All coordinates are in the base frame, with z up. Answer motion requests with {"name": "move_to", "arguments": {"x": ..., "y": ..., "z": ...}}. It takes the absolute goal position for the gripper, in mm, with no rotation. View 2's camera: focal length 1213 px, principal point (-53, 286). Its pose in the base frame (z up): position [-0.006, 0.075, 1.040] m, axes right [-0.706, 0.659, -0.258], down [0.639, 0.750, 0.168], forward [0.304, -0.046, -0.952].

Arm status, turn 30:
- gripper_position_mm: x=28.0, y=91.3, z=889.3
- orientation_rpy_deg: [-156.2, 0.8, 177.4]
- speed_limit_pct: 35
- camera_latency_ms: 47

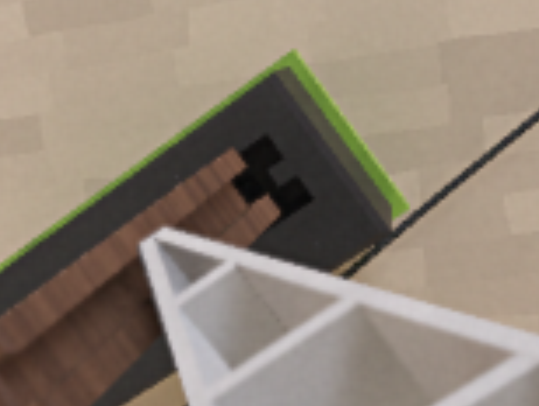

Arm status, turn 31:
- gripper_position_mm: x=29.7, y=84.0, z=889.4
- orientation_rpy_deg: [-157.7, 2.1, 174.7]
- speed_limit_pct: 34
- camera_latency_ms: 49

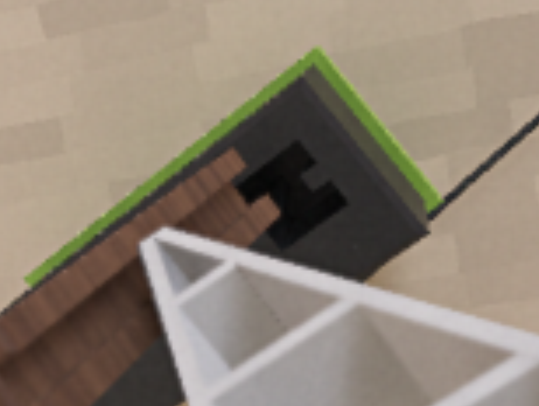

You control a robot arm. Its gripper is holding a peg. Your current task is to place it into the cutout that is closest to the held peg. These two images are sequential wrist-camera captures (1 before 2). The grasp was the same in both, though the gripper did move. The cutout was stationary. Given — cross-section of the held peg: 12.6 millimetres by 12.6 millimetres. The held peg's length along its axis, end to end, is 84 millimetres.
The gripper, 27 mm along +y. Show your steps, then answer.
Now at x=29.7, y=84.0, z=889.4
Move by x=0.0, y=27.0, z=0.0
x: 29.7 + 0.0 = 29.7
y: 84.0 + 27.0 = 111.0
z: 889.4 + 0.0 = 889.4
=> {"name": "move_to", "arguments": {"x": 29.7, "y": 111.0, "z": 889.4}}
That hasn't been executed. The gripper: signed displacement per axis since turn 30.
x=1.7, y=-7.3, z=0.1
